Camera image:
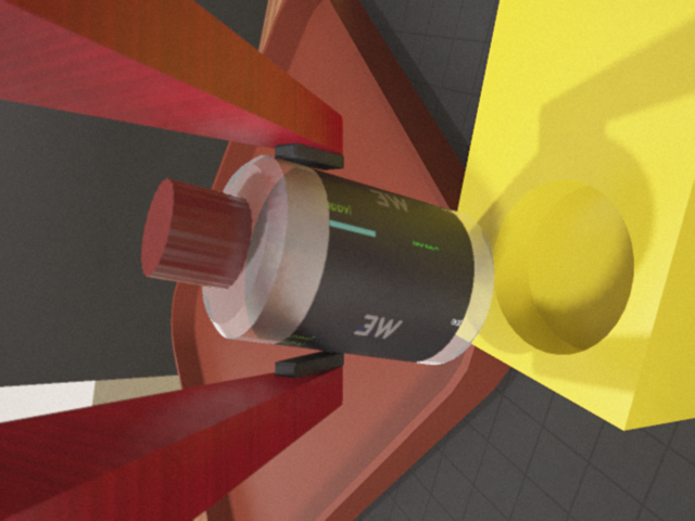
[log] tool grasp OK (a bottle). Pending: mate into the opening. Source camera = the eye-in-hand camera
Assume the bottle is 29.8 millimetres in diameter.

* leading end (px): (445, 288)
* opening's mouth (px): (555, 267)
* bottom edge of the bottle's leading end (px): (436, 354)
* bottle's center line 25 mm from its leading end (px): (336, 265)
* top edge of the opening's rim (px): (555, 180)
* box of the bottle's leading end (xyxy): [404, 224, 493, 354]
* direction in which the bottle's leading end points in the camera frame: [0.84, 0.18, 0.51]
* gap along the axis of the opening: 12 mm
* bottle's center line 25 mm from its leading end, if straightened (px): (334, 288)
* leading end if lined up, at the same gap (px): (508, 265)
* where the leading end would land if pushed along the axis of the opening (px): (489, 288)

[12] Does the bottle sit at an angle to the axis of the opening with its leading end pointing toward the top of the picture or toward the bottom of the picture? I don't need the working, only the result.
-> down

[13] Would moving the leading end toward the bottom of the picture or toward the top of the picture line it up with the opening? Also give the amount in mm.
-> 4 mm up

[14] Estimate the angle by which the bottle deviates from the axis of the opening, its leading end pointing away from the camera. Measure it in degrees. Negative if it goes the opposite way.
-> 0

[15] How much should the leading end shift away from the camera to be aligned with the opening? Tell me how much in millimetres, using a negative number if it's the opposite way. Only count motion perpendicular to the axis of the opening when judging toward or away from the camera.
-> -17

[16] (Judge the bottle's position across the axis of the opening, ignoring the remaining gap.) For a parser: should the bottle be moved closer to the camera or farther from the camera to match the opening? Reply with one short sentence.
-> It should be moved closer to the camera.
